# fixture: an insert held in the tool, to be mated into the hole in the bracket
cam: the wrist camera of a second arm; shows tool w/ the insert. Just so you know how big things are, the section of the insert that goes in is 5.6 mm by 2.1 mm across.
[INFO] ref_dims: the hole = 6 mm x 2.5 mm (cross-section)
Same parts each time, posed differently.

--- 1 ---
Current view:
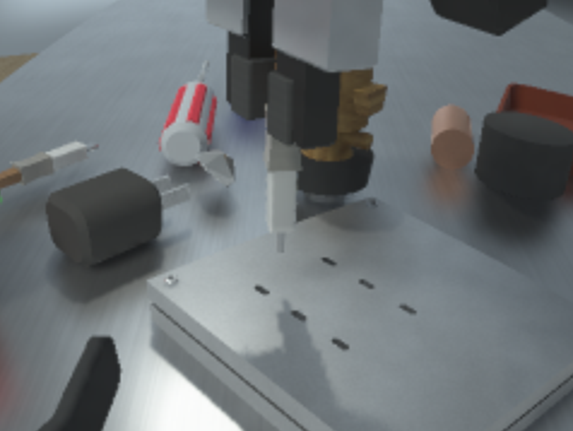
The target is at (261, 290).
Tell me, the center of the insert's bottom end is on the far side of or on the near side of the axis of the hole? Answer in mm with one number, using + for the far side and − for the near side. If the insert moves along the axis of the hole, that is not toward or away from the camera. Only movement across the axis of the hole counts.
3.8
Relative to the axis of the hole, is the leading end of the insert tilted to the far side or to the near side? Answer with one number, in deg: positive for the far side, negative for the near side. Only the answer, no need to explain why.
0

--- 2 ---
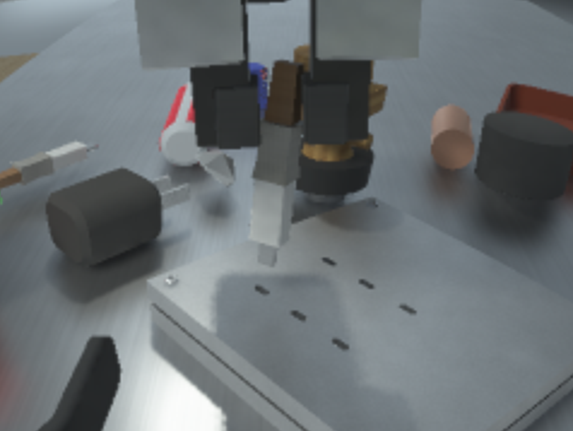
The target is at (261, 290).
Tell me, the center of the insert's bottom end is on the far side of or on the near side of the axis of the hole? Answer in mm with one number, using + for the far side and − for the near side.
-0.3
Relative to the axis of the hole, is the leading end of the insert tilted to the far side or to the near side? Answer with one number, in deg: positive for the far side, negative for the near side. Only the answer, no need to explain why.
-3

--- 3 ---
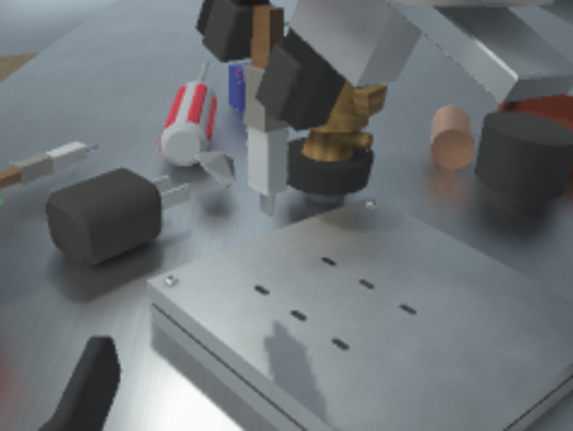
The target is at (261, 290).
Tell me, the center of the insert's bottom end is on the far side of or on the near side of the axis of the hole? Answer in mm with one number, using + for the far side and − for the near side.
4.7
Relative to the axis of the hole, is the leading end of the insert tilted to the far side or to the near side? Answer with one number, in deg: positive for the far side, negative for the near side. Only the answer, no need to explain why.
1

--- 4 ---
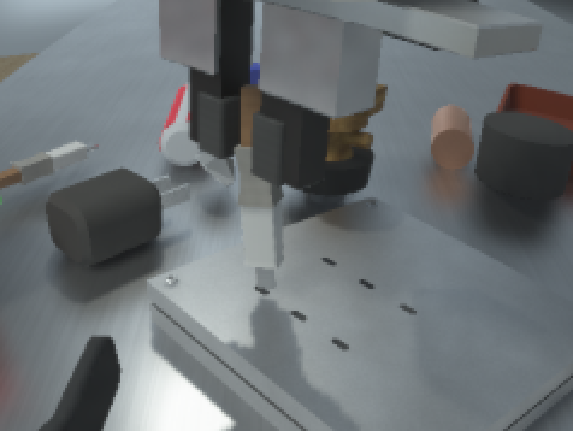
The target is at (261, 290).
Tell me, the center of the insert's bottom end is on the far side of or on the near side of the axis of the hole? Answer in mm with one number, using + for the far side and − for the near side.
-2.7
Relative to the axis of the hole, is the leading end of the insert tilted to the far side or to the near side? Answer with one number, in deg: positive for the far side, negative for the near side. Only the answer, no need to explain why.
-4

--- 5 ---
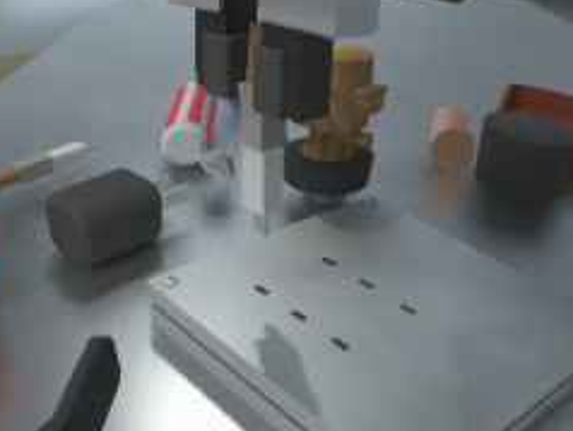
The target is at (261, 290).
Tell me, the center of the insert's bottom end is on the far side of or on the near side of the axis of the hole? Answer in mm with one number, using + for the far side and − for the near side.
0.0
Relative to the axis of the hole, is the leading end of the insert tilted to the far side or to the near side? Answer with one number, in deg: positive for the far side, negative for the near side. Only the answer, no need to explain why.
0

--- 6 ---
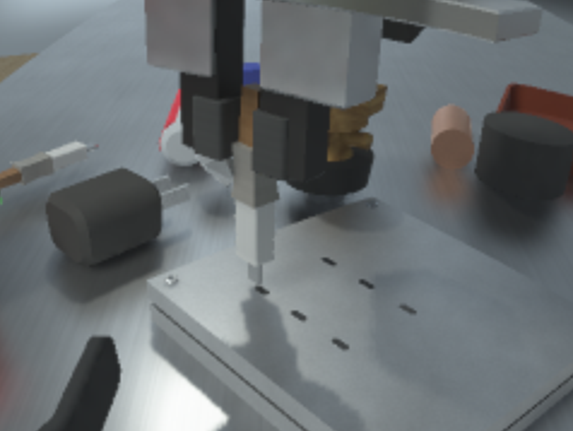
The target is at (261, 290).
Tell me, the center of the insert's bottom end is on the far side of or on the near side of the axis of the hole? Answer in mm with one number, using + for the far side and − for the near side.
1.8
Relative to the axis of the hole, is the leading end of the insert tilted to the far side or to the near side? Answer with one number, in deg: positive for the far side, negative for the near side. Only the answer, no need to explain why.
0

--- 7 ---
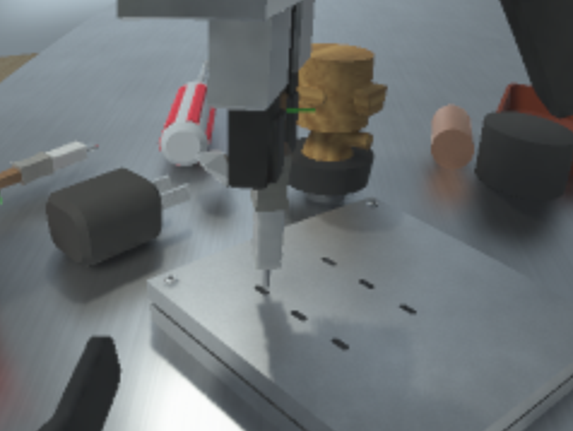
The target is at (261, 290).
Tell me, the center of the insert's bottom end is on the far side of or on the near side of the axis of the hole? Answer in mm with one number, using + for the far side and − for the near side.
-0.5
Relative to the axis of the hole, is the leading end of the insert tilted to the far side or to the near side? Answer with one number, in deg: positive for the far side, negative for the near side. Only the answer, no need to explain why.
2

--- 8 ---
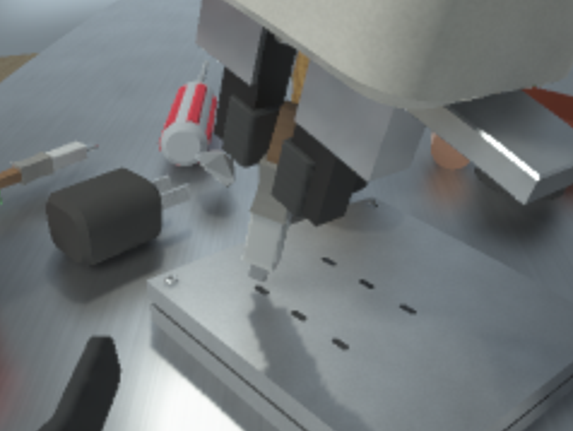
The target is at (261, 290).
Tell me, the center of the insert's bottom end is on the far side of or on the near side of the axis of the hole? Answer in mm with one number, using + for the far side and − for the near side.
1.2
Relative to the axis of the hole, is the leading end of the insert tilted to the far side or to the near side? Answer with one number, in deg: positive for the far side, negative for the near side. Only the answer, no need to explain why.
13
